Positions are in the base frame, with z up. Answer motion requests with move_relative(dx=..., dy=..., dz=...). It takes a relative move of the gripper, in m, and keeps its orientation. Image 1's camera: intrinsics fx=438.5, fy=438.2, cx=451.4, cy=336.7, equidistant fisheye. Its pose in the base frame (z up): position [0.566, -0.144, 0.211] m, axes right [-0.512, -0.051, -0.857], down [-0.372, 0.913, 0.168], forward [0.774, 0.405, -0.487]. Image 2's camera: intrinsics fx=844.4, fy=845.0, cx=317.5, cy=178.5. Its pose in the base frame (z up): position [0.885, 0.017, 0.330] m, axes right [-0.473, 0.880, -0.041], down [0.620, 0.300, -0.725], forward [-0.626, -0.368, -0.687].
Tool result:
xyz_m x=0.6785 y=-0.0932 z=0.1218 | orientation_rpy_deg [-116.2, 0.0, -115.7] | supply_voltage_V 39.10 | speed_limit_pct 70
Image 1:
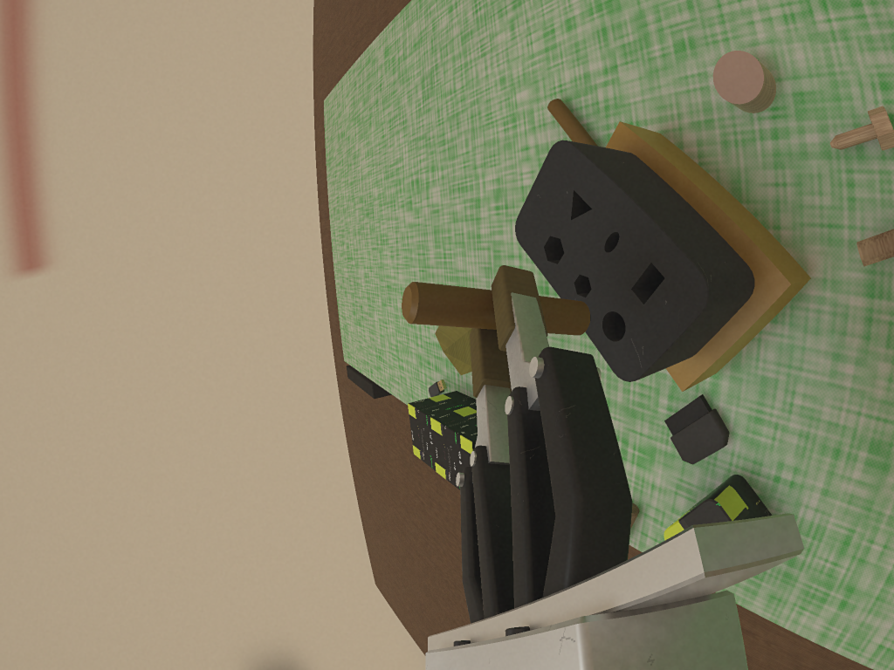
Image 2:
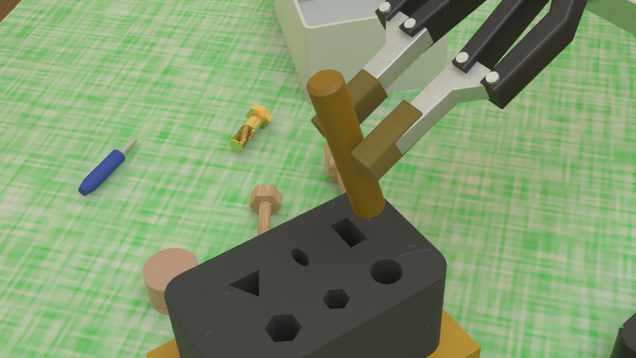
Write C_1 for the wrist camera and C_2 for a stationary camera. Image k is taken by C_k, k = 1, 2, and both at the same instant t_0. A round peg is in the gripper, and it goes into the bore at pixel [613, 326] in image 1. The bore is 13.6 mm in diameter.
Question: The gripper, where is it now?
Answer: x=0.6785 y=-0.0932 z=0.1218

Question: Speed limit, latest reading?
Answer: 70%
